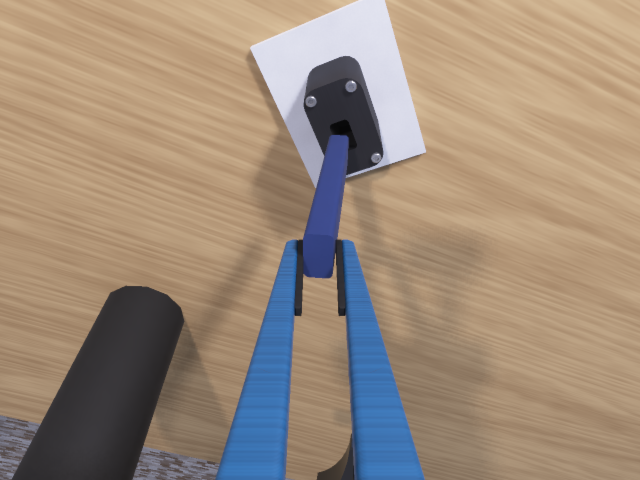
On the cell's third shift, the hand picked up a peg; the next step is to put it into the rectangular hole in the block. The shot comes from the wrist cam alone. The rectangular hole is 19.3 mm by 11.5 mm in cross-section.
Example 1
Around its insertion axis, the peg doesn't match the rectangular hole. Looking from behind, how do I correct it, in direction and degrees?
Counter-clockwise by 21.8°

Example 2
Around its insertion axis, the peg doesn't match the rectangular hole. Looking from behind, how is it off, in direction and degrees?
Clockwise by 21.8°

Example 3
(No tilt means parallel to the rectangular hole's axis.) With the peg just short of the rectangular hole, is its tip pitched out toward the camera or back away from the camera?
Back away from the camera

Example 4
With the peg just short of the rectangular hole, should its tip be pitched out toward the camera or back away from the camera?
Out toward the camera

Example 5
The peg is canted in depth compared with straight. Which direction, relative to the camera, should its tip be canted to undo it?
Toward the camera

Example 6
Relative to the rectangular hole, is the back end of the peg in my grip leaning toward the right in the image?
No

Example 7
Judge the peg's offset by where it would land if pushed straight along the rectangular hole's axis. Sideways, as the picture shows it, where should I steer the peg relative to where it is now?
Further right

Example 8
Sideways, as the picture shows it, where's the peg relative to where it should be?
Too far left

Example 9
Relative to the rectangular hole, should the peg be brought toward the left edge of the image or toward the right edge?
It should be brought toward the right edge.
